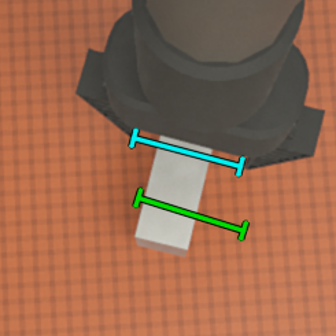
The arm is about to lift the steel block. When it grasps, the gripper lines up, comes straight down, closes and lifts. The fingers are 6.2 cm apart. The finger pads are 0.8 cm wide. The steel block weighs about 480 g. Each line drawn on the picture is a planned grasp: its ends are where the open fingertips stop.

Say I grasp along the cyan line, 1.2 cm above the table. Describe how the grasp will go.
It's held firmly, and lifts cleanly.
